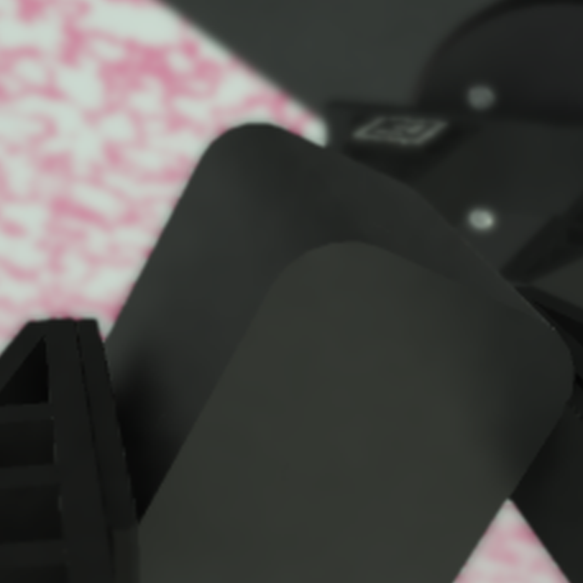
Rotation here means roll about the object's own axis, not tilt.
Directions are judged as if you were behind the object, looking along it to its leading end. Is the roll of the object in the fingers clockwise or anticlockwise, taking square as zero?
clockwise
